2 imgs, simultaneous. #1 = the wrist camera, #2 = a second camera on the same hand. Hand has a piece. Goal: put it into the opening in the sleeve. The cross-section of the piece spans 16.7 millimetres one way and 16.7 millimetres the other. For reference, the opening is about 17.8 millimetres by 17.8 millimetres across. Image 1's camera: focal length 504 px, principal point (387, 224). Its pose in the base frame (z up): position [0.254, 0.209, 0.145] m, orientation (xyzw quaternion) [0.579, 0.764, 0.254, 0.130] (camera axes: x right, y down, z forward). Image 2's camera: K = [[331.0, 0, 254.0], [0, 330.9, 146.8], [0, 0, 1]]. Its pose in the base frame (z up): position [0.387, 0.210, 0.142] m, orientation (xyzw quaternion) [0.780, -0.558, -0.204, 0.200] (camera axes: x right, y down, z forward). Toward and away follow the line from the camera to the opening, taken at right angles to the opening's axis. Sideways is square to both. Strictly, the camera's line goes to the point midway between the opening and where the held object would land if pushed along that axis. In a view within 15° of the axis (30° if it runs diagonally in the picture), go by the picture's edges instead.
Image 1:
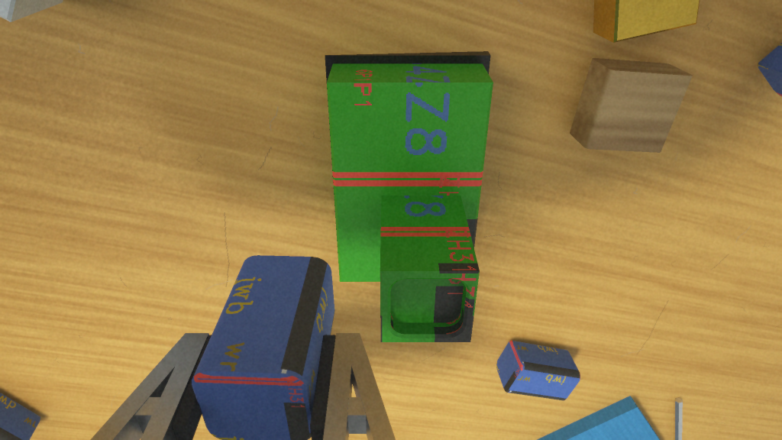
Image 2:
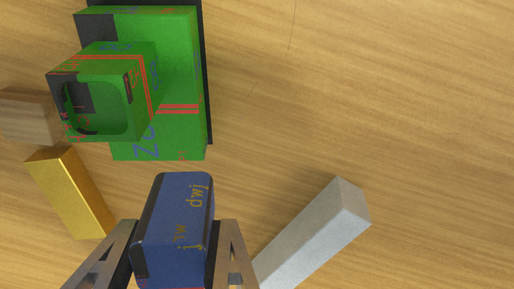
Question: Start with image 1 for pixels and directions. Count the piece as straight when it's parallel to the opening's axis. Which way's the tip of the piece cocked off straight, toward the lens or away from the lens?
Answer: Toward
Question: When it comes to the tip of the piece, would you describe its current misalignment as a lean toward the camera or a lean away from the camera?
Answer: Toward
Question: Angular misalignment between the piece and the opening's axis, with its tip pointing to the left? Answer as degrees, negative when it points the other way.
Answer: -2
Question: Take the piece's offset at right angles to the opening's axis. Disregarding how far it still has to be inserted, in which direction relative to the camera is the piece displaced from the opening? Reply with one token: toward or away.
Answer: toward
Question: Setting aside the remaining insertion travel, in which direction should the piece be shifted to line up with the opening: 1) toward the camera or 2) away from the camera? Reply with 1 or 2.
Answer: 2
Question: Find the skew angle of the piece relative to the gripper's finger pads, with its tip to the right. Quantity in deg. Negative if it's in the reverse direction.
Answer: +2
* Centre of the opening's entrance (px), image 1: (427, 309)
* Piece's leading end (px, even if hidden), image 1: (290, 288)
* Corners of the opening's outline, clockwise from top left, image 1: (390, 280), (468, 280), (461, 336), (390, 336)
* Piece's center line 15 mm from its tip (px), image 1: (272, 348)
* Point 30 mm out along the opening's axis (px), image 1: (438, 417)
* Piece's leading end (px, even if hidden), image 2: (185, 193)
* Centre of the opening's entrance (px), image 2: (94, 111)
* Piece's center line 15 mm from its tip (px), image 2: (178, 230)
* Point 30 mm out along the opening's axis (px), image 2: (40, 170)
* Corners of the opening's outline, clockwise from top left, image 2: (55, 83), (116, 83), (129, 136), (73, 136)
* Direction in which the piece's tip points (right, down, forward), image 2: [-0.04, -0.51, 0.86]
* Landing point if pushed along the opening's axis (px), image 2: (193, 163)
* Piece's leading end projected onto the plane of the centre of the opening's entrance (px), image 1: (301, 242)
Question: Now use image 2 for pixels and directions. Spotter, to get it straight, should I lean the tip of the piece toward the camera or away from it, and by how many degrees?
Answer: Toward the camera, 3°
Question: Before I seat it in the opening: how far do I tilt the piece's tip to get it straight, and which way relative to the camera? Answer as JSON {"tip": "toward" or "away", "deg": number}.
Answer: {"tip": "toward", "deg": 3}
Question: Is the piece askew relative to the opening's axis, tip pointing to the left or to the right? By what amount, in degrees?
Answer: 1 degree left
